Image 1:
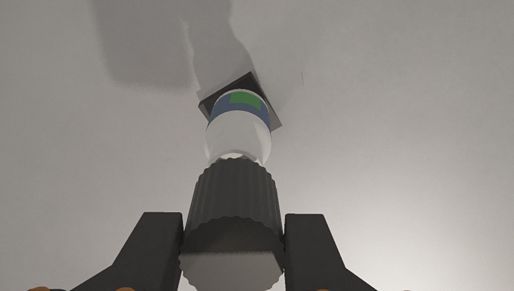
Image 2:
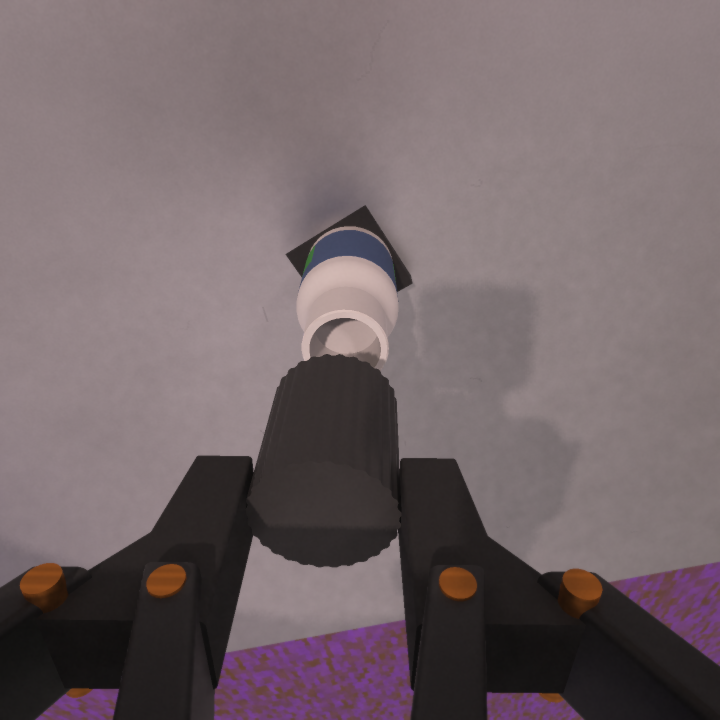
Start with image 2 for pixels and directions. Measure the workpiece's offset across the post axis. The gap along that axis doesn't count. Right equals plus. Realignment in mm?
1.2 mm

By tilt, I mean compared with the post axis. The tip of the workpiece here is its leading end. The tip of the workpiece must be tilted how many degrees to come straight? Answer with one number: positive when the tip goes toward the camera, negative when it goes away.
-3°

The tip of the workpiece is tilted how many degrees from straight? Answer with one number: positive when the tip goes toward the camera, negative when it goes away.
+3°

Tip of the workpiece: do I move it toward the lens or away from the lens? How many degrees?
Away from the lens, 3°

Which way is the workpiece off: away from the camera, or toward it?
away

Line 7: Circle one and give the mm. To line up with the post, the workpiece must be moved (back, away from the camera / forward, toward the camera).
Forward, toward the camera, 3.4 mm
